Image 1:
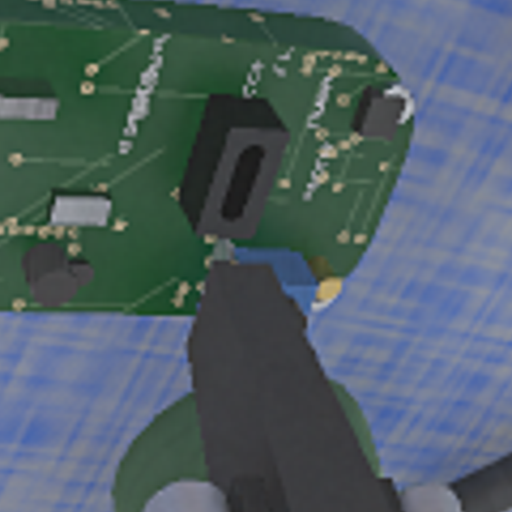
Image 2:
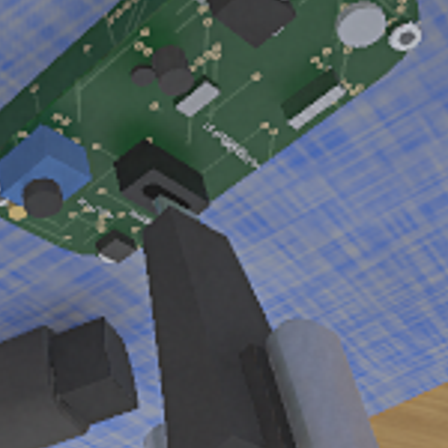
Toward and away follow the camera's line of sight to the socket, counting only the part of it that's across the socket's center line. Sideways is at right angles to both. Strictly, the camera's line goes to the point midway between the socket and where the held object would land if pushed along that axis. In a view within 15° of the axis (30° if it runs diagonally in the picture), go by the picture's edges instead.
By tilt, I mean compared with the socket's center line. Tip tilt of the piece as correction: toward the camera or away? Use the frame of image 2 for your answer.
As correction, the tip should be tilted 7° toward the camera.
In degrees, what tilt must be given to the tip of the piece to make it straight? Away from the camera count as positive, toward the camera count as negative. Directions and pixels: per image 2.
-7°
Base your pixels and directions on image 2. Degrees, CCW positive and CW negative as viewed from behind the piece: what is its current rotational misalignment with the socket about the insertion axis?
5°
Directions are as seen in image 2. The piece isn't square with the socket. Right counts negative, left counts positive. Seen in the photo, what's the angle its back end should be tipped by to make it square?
2°
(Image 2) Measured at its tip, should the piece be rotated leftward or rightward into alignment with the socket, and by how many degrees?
Rightward, 2°
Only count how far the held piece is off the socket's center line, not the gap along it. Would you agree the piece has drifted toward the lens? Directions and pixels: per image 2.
Yes
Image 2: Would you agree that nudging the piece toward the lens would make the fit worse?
Yes
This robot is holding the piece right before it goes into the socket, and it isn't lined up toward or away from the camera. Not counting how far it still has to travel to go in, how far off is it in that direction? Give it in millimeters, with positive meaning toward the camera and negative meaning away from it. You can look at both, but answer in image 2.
+7 mm
